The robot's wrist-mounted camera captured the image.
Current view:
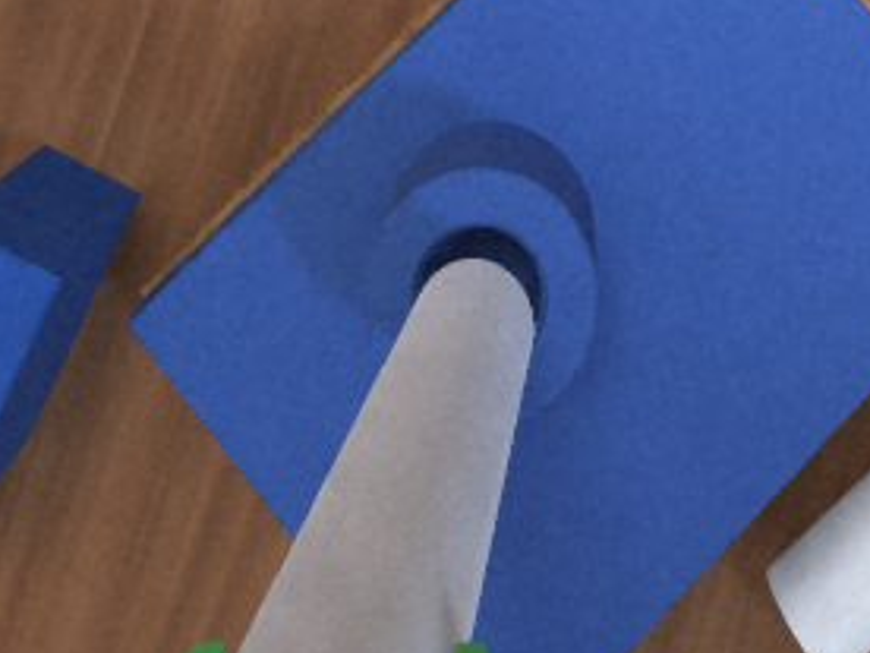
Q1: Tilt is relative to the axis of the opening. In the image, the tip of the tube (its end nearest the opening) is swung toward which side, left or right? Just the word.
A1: right
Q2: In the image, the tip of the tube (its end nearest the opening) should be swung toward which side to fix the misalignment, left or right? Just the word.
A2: left
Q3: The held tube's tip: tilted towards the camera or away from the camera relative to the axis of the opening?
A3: away
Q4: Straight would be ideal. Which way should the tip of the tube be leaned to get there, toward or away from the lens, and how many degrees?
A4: Toward the lens, 5°
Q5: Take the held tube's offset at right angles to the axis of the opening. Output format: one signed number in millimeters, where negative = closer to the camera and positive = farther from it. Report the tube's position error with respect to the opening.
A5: 1
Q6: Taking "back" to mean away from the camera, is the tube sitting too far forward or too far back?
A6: too far back
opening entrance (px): (479, 296)
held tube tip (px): (472, 327)
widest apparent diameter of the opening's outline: 136 px
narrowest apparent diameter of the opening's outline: 123 px
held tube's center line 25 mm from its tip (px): (448, 397)
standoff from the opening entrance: 7 mm
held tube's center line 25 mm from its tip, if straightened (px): (456, 423)
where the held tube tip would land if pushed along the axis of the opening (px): (476, 305)
